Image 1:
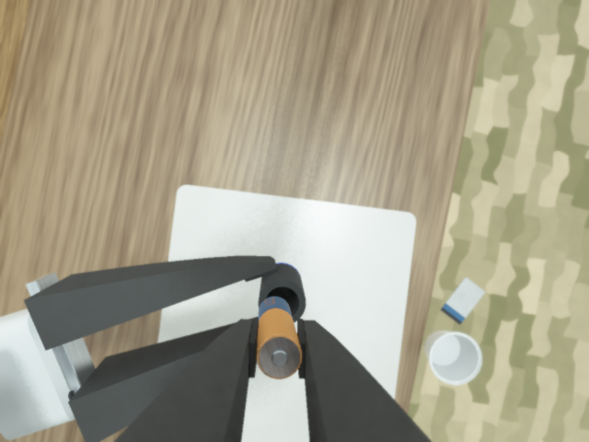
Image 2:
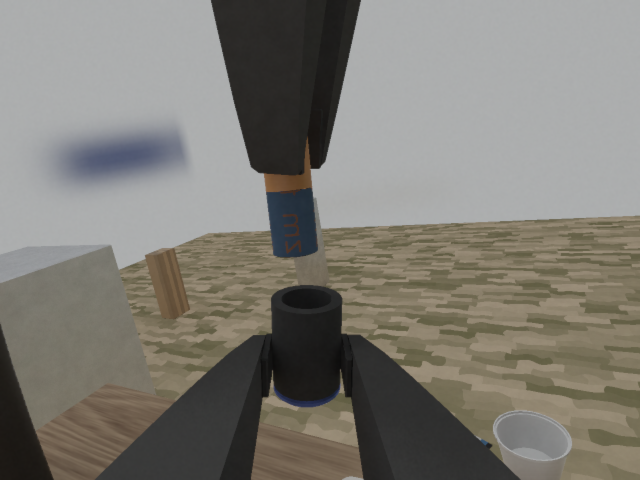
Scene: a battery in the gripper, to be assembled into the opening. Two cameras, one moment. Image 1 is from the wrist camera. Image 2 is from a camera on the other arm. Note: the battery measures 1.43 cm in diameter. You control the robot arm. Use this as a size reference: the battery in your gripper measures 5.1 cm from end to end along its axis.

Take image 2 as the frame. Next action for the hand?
Swing the battery's back end 5 degrees right and 4 degrees to the near side, pivoting on its leading end. Shift the battery 3.4 mm right and 2.9 mm to the far side. Then slide it straight in.
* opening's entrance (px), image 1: (282, 303)
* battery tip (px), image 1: (274, 312)
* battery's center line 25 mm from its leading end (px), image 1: (276, 330)
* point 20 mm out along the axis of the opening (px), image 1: (282, 319)
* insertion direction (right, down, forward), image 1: [-0.01, -0.15, 0.99]
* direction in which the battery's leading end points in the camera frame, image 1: [-0.05, -0.04, 1.00]
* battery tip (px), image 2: (295, 252)
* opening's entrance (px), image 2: (306, 298)
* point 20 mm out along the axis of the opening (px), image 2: (306, 240)
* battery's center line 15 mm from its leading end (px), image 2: (290, 205)
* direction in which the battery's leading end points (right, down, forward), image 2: [0.10, 0.98, 0.19]
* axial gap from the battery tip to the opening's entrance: 16.8 mm
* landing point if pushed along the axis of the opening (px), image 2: (296, 301)
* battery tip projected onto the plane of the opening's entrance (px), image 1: (274, 298)
